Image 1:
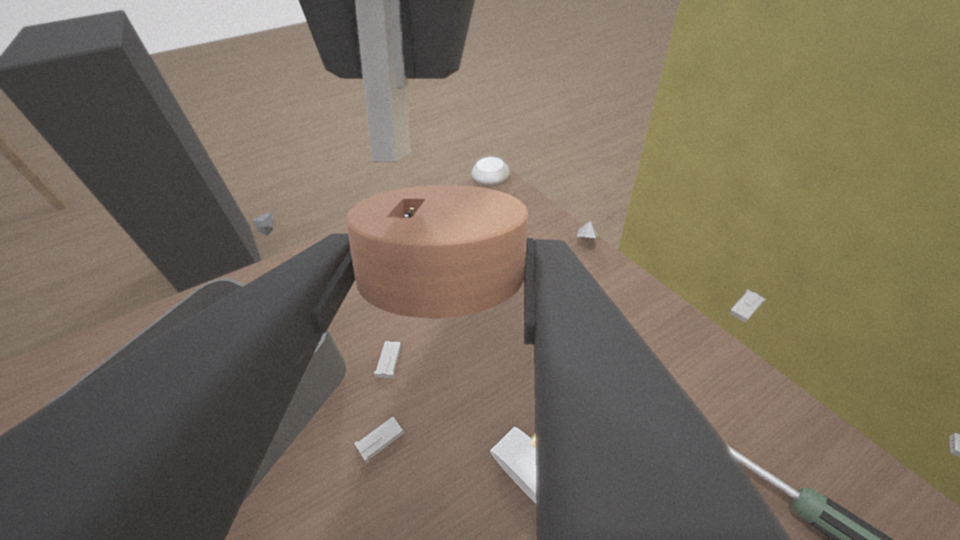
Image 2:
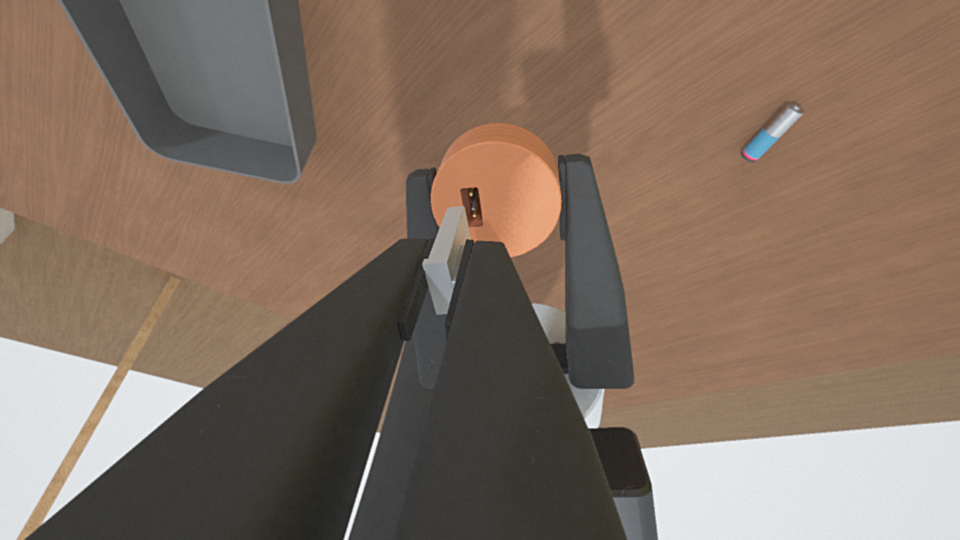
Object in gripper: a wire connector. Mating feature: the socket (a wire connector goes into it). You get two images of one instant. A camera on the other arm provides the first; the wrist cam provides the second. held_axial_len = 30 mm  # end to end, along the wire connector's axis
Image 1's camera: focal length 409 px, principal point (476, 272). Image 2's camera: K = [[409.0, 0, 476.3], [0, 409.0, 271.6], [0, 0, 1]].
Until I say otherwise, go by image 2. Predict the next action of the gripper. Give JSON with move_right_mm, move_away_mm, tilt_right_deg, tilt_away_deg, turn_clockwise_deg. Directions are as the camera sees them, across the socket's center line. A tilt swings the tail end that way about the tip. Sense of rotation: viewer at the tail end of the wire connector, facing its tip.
{"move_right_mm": 2.1, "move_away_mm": -0.8, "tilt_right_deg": 1, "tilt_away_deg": 2, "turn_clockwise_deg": 2}
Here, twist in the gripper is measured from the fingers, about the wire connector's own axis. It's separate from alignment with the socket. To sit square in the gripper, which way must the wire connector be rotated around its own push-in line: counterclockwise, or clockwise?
It must be rotated clockwise, by 8 degrees.
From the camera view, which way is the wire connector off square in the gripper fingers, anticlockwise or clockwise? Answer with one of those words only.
anticlockwise
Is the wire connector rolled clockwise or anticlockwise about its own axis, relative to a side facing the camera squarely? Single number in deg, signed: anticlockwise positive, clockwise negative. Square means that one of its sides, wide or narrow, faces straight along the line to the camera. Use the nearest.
25
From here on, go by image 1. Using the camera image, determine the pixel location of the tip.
(392, 157)
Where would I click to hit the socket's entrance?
(407, 207)
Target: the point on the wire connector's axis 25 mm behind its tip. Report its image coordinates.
(381, 19)
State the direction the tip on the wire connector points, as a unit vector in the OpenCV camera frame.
[0.00, 0.91, 0.42]
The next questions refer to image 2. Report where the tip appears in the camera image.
(459, 226)
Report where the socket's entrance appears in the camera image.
(472, 207)
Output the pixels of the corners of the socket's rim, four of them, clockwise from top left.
(459, 188), (478, 186), (483, 226), (466, 227)
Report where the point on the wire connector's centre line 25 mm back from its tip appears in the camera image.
(444, 278)
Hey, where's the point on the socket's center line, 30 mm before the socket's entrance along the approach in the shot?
(458, 266)
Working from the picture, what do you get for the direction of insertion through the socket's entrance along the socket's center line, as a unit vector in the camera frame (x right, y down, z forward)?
[0.11, -0.61, 0.79]
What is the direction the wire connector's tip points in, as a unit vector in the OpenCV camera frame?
[0.11, -0.57, 0.81]
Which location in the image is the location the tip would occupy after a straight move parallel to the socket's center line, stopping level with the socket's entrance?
(464, 208)
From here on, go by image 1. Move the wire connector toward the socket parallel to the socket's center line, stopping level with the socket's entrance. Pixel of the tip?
(397, 207)
